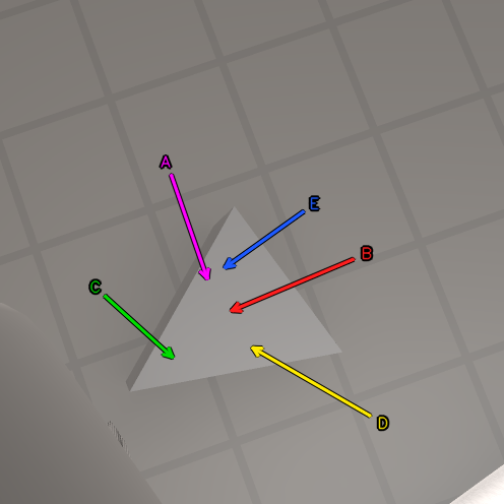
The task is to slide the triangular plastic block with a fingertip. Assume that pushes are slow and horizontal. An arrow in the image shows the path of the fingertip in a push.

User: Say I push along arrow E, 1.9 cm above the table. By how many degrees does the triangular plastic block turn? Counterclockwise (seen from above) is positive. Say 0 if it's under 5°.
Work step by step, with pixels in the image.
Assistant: The push goes from (303, 211) to (225, 267).
In the image, it goes mostly left.
The center of mass is at (224, 317).
The push's line passes above the center of mass.
Pushing left, above the center of mass, turns it counterclockwise.
Answer: 13
